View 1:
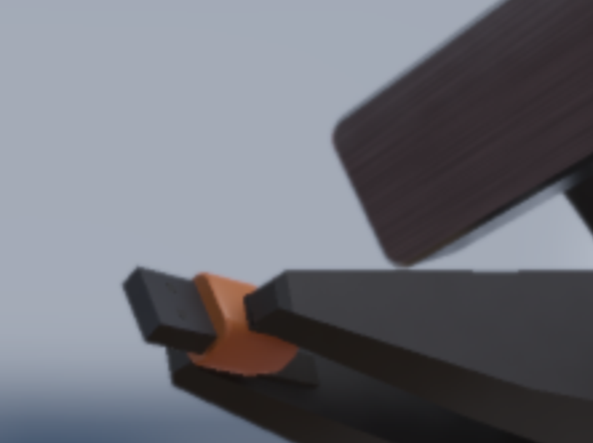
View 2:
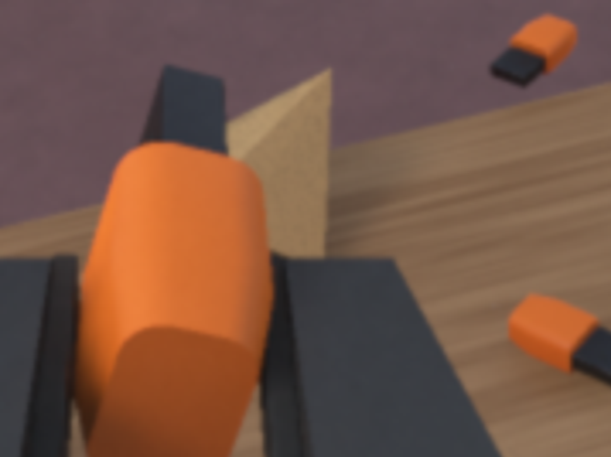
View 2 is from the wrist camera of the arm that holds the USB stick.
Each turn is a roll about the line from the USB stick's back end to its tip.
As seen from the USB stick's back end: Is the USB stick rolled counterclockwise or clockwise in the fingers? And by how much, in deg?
clockwise, 15 degrees
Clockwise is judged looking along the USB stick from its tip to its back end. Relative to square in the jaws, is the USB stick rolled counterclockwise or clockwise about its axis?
counterclockwise
